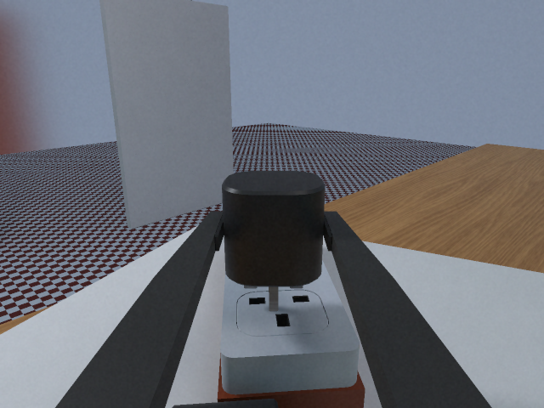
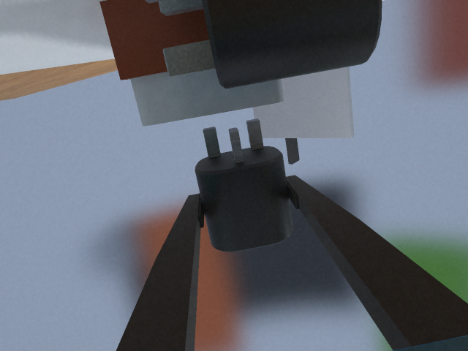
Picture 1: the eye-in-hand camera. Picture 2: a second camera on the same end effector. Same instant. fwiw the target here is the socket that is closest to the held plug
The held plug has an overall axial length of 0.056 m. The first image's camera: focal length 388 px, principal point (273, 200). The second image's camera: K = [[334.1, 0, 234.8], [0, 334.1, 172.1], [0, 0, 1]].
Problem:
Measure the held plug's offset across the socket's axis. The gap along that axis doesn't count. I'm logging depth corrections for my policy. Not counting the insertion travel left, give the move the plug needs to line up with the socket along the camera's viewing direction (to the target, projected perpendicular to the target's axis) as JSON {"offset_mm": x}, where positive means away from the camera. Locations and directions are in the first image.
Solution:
{"offset_mm": 5}
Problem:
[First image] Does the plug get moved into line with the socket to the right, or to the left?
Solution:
right
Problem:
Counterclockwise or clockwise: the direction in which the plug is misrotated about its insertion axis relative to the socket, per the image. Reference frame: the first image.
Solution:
clockwise
